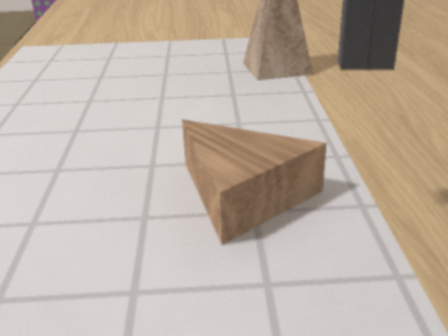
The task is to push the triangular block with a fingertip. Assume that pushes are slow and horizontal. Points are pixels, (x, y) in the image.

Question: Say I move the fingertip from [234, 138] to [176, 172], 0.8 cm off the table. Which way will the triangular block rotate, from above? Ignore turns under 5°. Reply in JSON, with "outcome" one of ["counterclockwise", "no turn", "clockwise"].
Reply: {"outcome": "counterclockwise"}
